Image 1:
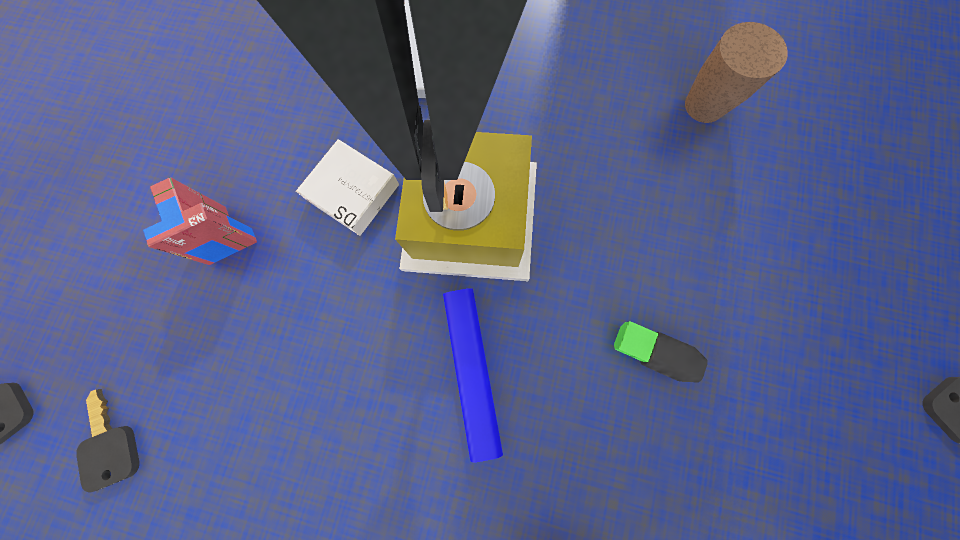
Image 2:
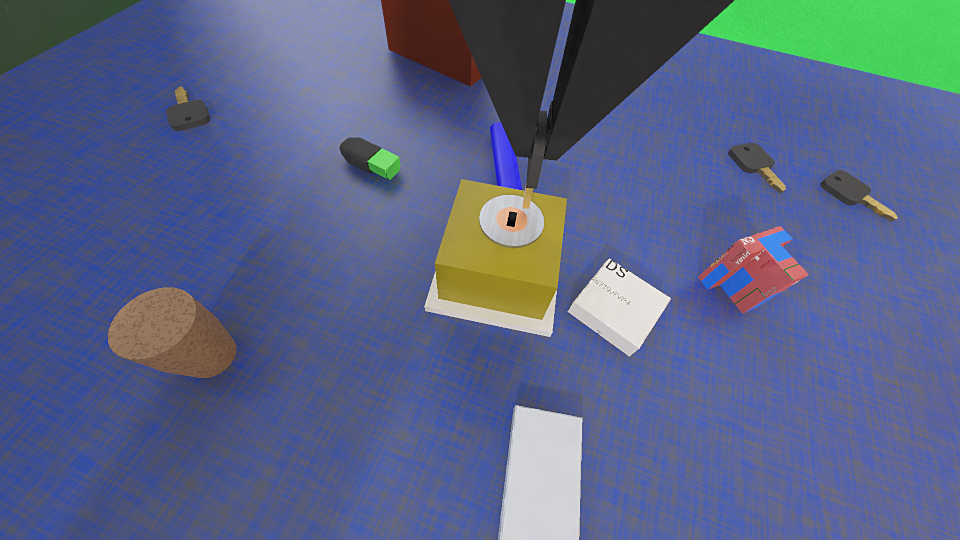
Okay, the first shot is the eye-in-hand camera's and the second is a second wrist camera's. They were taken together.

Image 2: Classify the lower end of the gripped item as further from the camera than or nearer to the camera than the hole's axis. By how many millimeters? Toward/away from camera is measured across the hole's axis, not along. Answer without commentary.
Further, 6 mm
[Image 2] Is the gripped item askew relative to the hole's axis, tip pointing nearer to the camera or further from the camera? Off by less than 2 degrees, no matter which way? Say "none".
none
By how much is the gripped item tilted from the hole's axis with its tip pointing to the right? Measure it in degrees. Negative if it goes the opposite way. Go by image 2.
2
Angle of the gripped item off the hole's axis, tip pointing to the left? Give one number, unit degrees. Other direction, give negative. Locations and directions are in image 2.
-2
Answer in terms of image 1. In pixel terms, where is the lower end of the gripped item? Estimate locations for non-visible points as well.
[444, 206]
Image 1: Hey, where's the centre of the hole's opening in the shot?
[458, 194]
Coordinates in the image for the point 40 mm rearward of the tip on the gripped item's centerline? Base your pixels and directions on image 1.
[429, 150]
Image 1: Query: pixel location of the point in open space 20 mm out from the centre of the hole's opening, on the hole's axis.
[453, 169]
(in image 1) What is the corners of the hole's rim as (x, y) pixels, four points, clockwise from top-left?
[455, 184], [464, 185], [462, 205], [453, 204]
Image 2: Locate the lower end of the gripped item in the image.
[525, 206]
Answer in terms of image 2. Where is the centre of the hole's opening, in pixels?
[511, 219]
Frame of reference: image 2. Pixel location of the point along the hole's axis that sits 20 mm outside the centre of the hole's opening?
[518, 185]
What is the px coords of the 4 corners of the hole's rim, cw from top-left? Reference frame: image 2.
[509, 211], [517, 212], [514, 227], [506, 225]
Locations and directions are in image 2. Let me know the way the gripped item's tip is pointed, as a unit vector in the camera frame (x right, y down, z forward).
[-0.02, 0.52, 0.85]
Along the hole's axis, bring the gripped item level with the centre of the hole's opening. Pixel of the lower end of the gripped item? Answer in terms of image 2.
[524, 210]
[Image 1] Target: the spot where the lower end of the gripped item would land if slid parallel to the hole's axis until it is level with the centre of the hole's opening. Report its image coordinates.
[445, 209]
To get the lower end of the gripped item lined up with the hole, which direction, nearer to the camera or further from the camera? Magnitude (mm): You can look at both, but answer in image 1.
Further, 4 mm
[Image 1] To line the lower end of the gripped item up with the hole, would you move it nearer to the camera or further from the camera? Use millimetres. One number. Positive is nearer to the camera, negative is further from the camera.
-4
